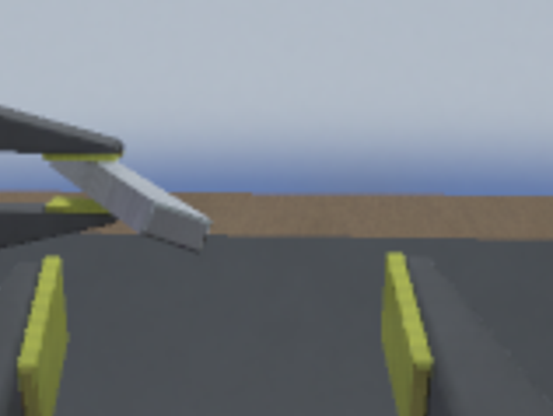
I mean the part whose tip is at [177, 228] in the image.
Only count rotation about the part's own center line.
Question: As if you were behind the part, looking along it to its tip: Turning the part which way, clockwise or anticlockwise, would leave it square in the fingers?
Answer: clockwise
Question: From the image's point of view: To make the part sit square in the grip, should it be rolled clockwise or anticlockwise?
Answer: anticlockwise
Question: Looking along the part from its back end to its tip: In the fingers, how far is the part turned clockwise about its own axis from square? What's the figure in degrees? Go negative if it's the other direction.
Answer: -24
